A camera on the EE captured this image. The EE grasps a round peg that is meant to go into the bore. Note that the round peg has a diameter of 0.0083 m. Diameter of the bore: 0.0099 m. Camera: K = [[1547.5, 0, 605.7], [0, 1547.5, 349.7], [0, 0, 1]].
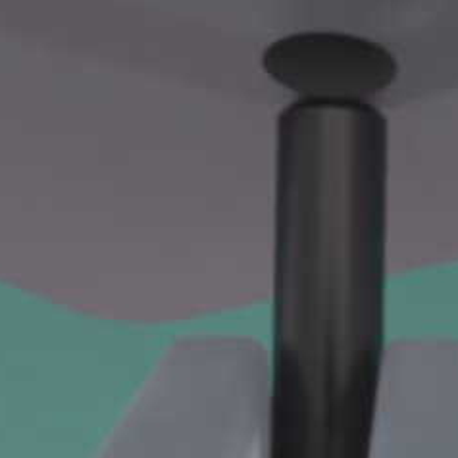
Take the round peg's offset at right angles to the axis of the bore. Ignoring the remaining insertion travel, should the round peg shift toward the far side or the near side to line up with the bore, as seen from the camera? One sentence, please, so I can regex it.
It should shift toward the near side.
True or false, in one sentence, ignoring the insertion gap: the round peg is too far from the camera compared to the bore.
True, it is too far from the camera.
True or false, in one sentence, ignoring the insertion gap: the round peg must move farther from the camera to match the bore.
False, it must not move farther from the camera.
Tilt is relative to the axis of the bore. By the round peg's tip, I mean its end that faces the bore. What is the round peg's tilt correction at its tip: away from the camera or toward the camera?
The tip needs 16° away from the camera.
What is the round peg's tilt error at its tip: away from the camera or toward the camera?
The tip is off by 16° toward the camera.
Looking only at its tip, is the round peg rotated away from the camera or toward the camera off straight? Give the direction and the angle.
Toward the camera, 16°
